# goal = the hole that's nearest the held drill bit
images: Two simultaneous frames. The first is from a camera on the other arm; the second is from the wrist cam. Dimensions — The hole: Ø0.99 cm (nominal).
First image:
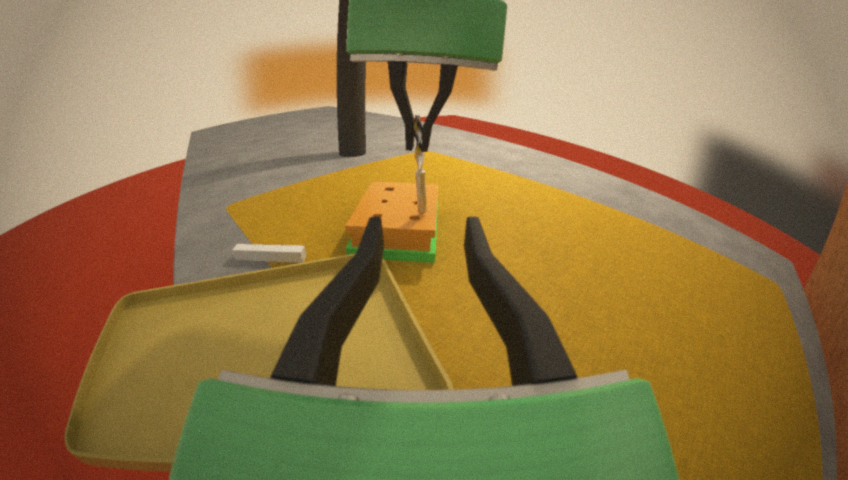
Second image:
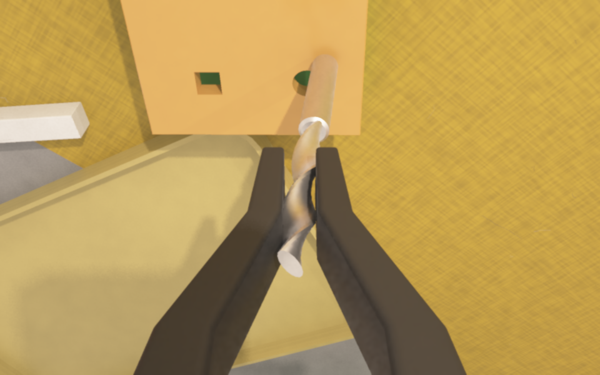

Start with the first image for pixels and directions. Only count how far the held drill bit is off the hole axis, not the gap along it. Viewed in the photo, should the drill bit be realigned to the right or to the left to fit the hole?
Left
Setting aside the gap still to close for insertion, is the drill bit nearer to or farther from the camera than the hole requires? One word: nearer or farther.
farther
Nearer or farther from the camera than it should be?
farther
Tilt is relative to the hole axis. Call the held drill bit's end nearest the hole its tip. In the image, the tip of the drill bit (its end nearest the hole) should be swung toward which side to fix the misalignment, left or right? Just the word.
left
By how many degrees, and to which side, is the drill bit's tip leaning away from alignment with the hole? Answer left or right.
4 degrees, right
